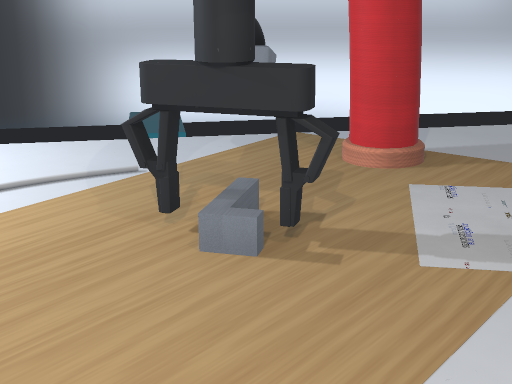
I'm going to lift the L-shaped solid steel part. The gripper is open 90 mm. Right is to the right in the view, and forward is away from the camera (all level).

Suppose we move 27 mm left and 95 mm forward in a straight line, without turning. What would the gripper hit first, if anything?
The L-shaped solid steel part
